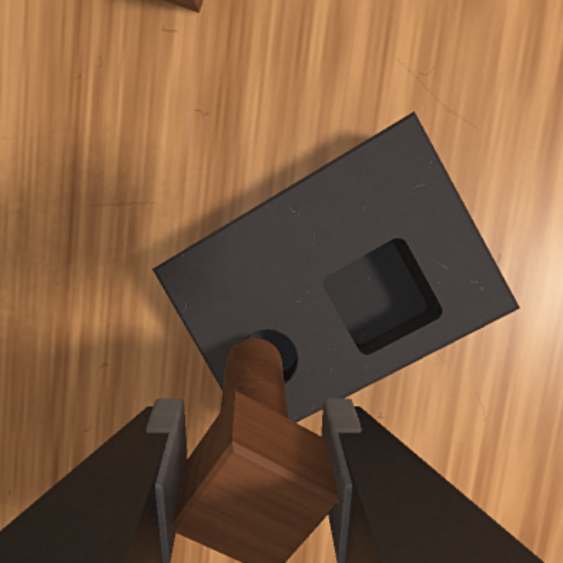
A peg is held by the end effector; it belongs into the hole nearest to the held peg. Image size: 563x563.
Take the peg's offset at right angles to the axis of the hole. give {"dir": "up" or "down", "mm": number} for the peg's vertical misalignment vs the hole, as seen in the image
{"dir": "down", "mm": 1}

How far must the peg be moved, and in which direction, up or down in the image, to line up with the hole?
1 mm up

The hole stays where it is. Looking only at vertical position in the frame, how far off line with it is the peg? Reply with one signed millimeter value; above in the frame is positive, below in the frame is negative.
-1 mm

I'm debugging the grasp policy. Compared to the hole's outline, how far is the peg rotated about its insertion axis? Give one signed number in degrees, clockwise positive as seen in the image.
-27°

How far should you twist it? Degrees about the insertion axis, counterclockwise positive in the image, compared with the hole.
-27

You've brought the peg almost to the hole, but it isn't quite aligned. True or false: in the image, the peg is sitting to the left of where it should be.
True

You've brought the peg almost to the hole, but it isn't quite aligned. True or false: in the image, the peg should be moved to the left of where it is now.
False

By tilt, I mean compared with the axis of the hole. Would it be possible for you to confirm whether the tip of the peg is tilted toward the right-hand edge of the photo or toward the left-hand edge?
It is tilted toward the left-hand edge.

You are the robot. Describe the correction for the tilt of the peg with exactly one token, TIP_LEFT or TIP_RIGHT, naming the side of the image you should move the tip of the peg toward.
TIP_RIGHT

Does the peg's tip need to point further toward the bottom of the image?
Yes

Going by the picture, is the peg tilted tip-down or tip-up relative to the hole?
tip-up
